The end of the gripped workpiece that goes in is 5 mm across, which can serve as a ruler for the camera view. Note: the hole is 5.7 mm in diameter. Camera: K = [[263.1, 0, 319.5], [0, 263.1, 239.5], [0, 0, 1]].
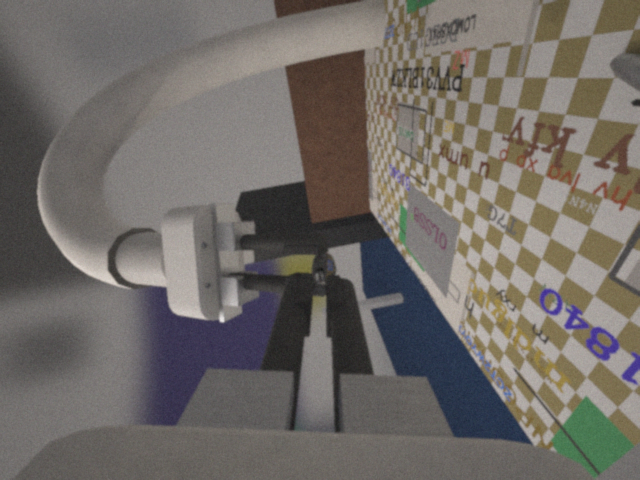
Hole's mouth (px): [320, 271]
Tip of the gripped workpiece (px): [320, 275]
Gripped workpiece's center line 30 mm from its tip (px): [319, 289]
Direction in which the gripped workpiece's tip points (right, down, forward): [0.01, -0.12, 0.99]
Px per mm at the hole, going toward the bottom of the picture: 1.4
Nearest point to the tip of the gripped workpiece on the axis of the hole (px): [320, 275]
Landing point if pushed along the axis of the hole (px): [320, 271]
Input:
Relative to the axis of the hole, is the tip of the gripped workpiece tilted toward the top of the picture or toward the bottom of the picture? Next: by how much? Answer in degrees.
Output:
0 degrees
